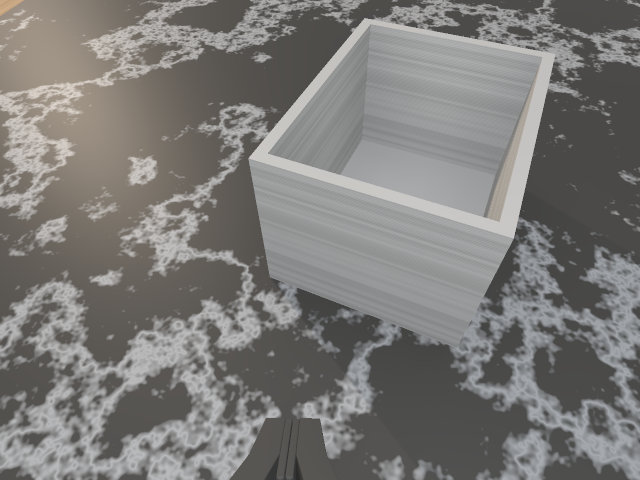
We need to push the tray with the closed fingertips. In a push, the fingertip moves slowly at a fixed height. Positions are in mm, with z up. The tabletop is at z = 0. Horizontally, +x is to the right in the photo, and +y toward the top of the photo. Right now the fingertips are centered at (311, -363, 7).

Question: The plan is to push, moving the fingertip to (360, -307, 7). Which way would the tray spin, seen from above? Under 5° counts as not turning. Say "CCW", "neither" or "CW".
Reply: CCW
